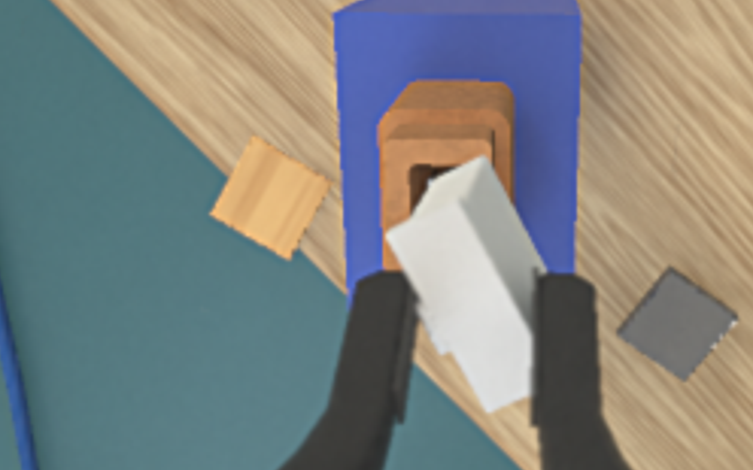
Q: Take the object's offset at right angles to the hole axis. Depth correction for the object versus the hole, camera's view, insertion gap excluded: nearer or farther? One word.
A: farther

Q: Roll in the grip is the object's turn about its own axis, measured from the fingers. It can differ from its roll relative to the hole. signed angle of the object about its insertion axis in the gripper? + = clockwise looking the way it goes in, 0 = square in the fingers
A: -28.0°

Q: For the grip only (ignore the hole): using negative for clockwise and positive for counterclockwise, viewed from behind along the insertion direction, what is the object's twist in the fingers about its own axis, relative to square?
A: 28.0°

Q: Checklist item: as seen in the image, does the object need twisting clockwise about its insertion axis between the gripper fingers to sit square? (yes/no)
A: Yes

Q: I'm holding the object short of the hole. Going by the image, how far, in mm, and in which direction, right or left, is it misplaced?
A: 6.5 mm, right

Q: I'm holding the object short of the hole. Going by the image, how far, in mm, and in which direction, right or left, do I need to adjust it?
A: 6.5 mm, left

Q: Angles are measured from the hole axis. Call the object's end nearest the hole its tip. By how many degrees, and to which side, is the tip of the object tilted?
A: 2.8° to the right

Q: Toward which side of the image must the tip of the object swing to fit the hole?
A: Left

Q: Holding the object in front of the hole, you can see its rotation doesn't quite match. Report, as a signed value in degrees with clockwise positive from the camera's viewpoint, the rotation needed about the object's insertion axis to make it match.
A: +28.0 degrees
